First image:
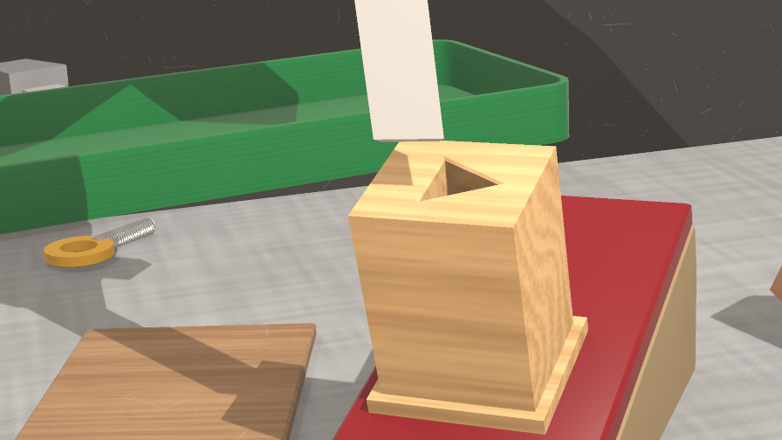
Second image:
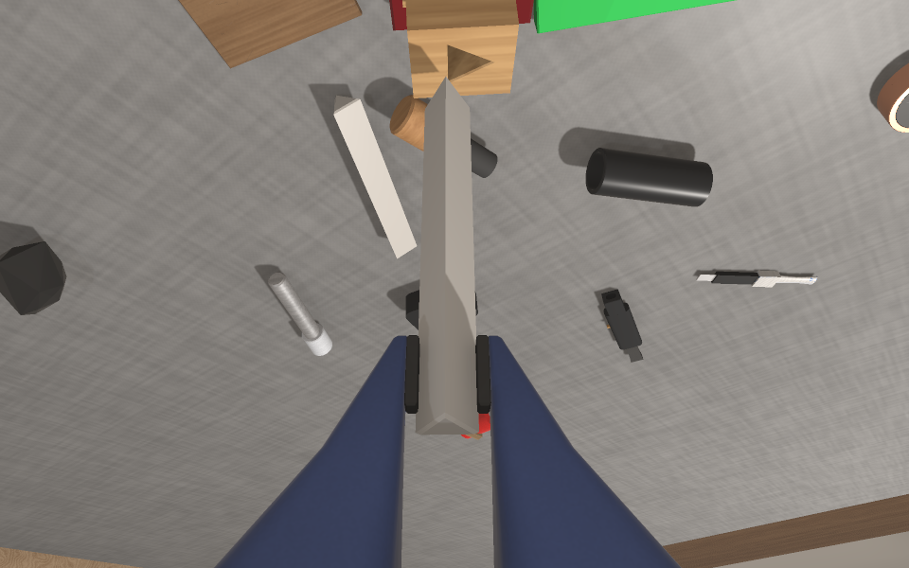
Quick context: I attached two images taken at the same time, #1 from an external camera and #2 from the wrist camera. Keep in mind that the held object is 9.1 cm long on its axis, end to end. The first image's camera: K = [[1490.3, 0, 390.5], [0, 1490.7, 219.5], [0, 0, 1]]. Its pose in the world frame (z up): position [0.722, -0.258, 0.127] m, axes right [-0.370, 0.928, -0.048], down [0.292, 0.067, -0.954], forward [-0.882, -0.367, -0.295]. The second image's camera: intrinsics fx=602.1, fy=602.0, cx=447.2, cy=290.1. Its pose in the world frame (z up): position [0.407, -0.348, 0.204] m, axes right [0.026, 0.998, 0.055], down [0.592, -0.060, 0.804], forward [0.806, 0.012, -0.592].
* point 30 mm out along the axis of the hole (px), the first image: (430, 12)
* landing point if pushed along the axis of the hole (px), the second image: (444, 69)
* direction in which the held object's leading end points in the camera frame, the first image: [0.13, 0.93, 0.33]
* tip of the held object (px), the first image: (416, 136)

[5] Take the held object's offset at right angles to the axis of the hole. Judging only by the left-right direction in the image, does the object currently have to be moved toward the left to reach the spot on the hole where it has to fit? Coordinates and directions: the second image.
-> No
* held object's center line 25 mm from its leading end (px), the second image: (446, 166)
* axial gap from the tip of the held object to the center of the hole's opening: 9.0 mm

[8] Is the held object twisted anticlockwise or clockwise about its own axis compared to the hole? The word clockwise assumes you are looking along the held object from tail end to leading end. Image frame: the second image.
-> clockwise
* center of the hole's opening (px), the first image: (454, 180)
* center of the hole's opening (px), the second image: (462, 64)

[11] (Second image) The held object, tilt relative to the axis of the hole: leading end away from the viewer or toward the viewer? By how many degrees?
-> 11° away

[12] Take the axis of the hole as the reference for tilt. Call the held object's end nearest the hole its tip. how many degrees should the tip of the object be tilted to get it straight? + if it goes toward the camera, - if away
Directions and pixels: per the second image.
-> +11°
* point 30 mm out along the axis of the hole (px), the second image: (470, 160)

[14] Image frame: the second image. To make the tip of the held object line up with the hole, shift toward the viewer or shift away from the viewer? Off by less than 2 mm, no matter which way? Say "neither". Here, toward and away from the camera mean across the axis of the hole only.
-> neither
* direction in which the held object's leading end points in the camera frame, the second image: [0.00, -0.84, 0.54]
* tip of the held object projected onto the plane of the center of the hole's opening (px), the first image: (423, 183)
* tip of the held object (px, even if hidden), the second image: (446, 96)
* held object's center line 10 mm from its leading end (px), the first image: (408, 75)

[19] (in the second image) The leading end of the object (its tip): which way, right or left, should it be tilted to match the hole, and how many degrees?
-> Left, 3°

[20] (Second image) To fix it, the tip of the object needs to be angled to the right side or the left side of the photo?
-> It needs to be angled to the left side.

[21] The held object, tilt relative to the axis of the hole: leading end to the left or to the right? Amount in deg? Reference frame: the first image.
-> 1° left
